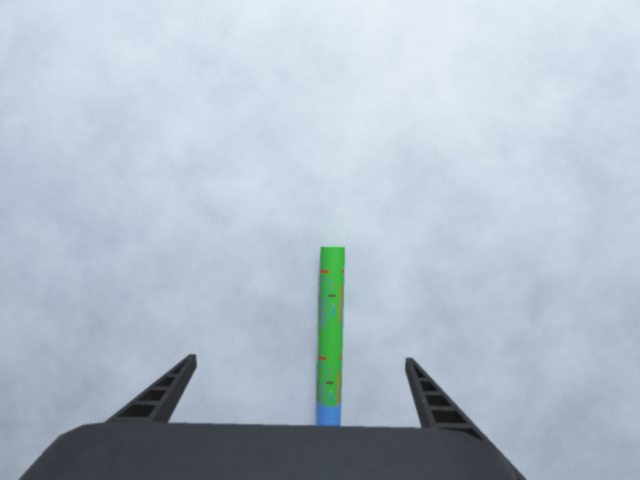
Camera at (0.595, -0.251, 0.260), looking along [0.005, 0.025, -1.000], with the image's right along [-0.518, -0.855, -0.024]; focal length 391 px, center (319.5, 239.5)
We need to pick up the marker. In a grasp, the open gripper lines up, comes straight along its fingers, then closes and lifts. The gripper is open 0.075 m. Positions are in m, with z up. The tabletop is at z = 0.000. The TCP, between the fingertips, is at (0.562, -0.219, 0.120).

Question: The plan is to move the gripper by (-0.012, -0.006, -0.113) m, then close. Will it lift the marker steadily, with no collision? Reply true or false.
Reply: true

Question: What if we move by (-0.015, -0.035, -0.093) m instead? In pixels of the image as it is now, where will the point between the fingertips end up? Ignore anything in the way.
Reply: (374, 303)

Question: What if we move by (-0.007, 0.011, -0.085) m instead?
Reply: (300, 334)

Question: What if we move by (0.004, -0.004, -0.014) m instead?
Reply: (306, 337)

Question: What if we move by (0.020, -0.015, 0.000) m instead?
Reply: (306, 294)

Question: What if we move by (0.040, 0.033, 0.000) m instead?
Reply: (164, 313)
